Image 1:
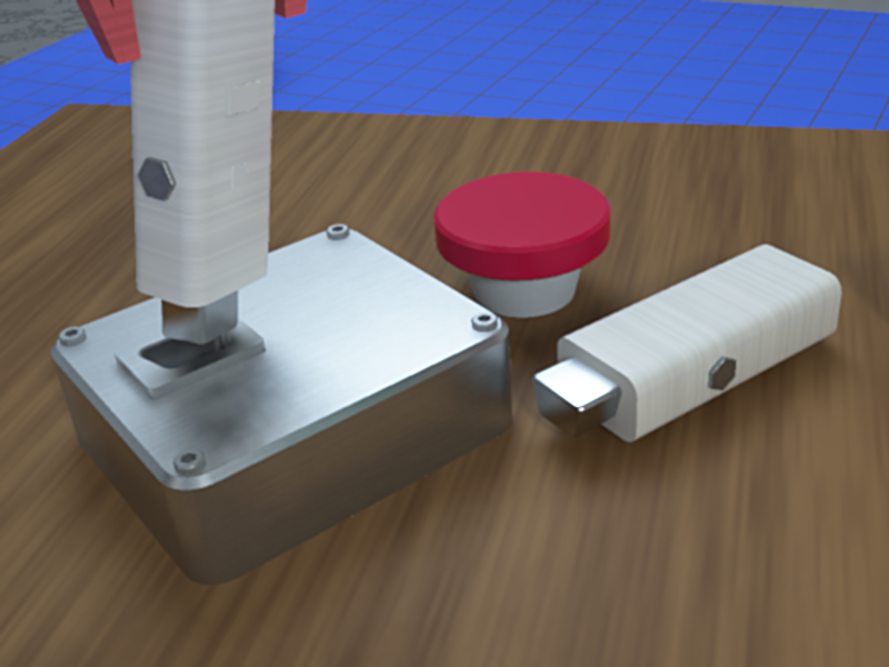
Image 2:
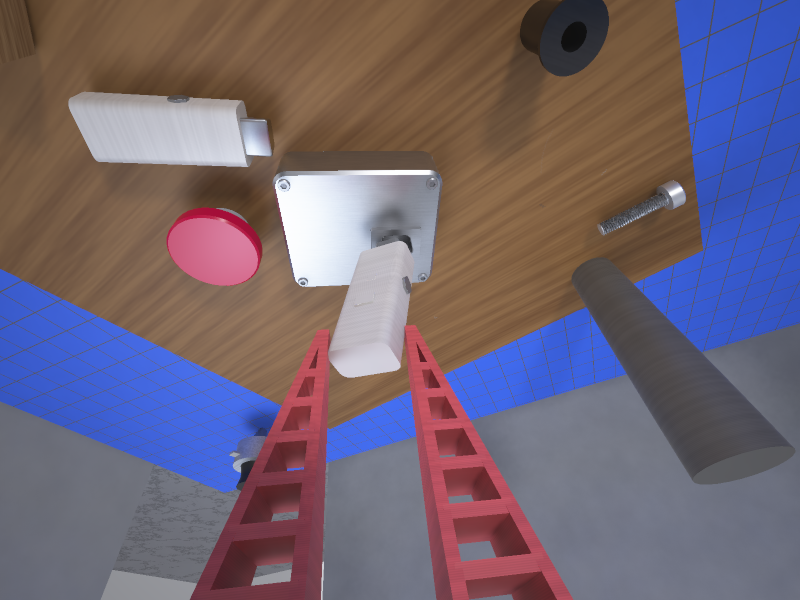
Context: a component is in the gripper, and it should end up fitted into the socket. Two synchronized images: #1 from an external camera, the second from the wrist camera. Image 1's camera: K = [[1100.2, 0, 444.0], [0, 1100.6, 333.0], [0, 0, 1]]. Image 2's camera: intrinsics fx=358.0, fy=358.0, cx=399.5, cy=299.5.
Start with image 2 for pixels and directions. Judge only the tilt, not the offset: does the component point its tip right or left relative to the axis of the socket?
Right

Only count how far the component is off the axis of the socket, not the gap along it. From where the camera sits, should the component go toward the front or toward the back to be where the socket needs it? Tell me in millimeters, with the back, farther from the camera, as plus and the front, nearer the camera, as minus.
+2 mm

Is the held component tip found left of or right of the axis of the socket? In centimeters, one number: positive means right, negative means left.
-0.3

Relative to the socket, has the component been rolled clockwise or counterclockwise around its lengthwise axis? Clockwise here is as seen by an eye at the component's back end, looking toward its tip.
Counterclockwise

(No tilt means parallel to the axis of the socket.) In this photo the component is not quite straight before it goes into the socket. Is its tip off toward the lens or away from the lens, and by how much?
Away from the lens, 2°

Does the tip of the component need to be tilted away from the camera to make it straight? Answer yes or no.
no
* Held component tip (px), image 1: [203, 329]
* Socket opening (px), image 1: [188, 345]
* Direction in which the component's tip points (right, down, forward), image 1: [-0.09, 0.90, 0.42]
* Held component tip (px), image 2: [389, 246]
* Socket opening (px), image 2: [396, 245]
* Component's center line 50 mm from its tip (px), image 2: [373, 317]
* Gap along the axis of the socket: 0.3 cm
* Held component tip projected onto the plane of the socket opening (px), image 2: [389, 243]
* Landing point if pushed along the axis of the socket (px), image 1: [206, 341]

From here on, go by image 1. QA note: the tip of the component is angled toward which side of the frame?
Left

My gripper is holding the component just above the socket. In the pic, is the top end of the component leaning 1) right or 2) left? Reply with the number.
1
